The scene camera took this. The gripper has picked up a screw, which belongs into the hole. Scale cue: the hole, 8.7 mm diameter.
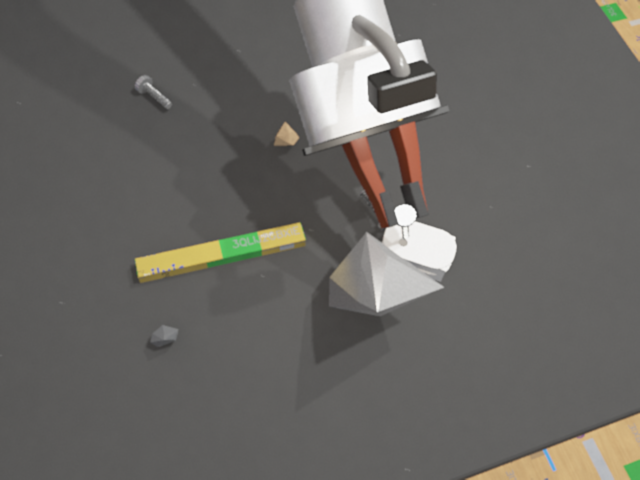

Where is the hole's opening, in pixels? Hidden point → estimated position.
x=403, y=242
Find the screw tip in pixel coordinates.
x=405, y=235
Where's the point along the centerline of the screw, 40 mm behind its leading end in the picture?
x=404, y=216
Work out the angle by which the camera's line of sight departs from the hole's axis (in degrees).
29 degrees
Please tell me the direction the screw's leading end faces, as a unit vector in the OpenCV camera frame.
[0.12, 0.40, 0.91]
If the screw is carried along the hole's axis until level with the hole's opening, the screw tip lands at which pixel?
x=403, y=240
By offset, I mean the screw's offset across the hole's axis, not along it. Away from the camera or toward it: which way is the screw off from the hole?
away
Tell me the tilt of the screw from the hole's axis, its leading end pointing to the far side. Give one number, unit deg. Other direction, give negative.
7
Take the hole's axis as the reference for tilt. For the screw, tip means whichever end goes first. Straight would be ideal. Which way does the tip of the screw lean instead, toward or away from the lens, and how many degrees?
Away from the lens, 7°
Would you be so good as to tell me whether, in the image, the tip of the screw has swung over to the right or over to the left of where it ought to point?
It has swung 8° over to the right.
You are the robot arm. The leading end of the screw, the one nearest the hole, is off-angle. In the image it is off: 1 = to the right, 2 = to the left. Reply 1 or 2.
1
